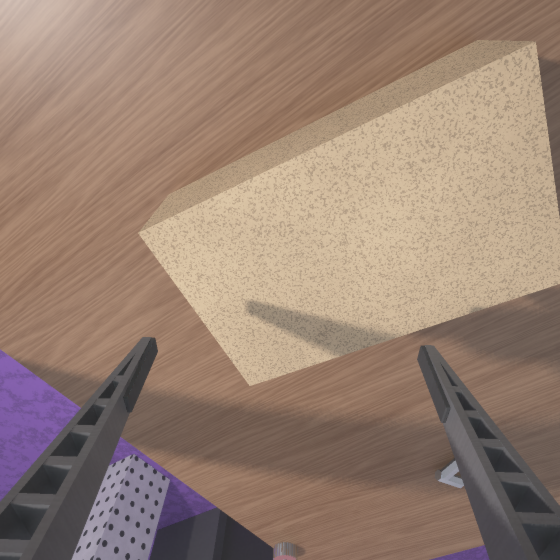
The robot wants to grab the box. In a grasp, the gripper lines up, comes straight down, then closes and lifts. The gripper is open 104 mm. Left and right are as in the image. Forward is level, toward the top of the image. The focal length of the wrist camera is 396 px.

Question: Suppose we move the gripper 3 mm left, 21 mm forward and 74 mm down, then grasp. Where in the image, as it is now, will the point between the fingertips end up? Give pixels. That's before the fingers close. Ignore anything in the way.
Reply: (283, 224)

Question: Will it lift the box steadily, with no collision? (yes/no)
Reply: no

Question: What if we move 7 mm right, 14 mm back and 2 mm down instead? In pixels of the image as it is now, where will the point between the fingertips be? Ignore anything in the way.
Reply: (302, 370)

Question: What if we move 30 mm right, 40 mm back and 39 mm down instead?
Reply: (343, 357)

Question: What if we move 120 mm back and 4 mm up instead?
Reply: (284, 518)

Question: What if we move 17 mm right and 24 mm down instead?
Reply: (325, 313)
